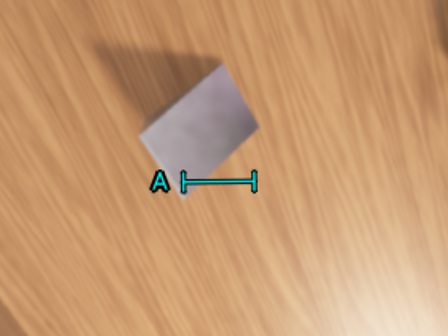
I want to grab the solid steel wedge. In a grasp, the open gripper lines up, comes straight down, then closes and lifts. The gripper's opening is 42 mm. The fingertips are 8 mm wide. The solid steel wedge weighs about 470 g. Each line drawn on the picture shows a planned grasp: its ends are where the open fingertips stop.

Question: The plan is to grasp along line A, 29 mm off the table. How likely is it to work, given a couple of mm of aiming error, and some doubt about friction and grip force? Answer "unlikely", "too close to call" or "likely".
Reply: unlikely
